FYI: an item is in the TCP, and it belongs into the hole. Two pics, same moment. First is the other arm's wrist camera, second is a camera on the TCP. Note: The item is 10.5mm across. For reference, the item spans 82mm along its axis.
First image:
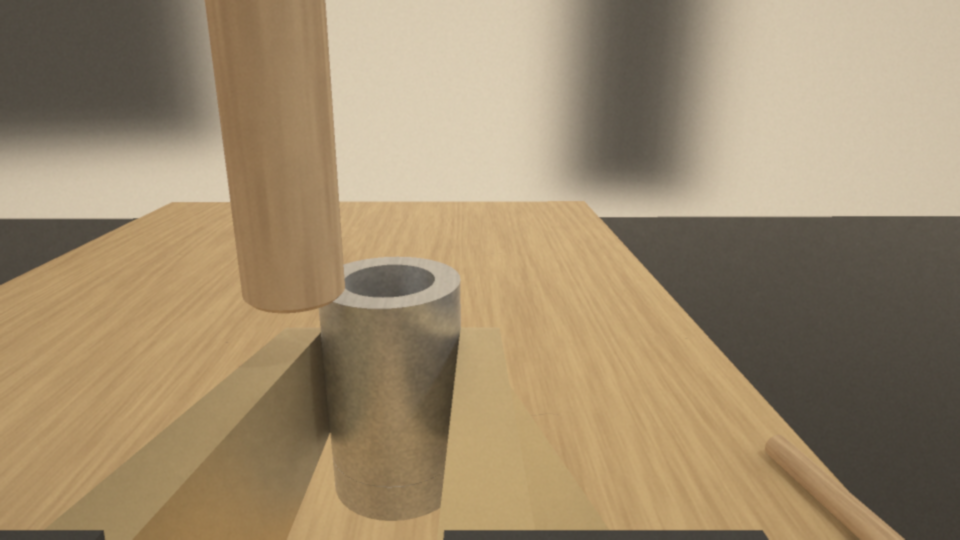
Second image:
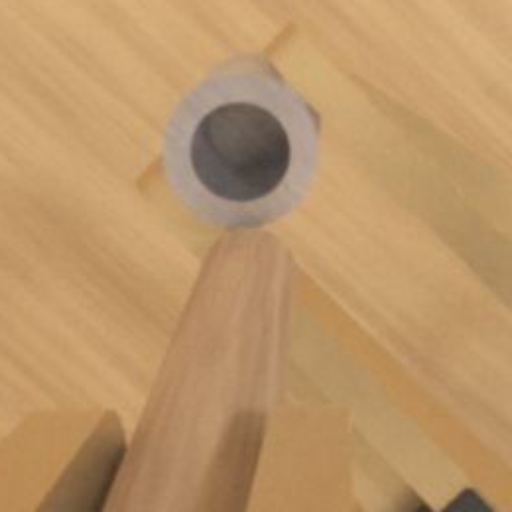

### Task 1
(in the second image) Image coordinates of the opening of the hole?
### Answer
(240, 152)

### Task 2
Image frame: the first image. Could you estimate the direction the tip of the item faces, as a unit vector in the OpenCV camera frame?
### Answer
[-0.01, 0.94, 0.34]

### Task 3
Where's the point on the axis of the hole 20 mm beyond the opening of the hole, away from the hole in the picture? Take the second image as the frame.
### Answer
(225, 186)

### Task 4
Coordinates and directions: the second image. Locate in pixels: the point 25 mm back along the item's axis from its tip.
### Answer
(233, 338)

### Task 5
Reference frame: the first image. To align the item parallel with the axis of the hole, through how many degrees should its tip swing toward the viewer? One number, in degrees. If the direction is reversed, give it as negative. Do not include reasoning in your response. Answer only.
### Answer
0

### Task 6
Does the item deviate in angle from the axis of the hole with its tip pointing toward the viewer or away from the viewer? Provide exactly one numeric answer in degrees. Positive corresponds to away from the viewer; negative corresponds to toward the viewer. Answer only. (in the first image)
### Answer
0

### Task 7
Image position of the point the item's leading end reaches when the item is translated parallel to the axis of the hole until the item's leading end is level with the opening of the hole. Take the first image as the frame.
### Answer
(297, 313)

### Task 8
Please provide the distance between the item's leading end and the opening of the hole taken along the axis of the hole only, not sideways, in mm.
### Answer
2.1

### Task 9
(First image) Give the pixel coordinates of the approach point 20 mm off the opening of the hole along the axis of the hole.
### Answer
(380, 111)

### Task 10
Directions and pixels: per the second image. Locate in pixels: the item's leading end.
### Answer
(250, 272)

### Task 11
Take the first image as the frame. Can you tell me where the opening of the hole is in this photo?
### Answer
(389, 280)

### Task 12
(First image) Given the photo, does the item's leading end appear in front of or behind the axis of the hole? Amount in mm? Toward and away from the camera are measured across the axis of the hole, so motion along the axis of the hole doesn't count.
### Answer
7.8 mm in front

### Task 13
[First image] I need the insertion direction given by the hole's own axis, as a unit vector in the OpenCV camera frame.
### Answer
[0.00, 0.94, 0.35]

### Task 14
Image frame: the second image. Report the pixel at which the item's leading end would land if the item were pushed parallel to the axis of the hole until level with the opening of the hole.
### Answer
(251, 267)

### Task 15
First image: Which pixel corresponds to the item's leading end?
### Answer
(295, 295)

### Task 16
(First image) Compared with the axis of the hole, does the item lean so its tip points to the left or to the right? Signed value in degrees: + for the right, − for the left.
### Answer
0

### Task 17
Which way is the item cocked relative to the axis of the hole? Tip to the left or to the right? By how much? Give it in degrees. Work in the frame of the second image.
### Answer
0°

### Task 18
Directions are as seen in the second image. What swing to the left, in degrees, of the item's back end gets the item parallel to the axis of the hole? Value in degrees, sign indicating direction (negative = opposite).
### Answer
0
